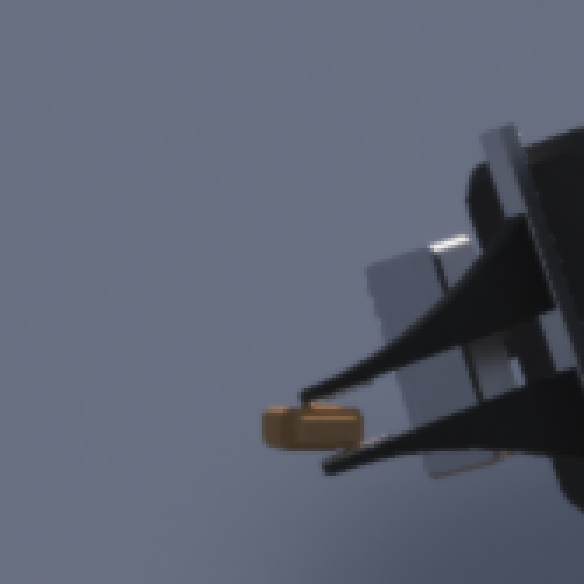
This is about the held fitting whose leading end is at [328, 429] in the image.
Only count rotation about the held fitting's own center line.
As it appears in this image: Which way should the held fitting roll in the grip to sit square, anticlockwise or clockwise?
Anticlockwise

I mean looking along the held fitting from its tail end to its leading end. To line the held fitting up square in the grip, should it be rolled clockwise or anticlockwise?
Clockwise

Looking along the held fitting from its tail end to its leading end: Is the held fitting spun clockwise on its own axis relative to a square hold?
No

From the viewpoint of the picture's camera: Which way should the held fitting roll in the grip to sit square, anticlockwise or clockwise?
Anticlockwise
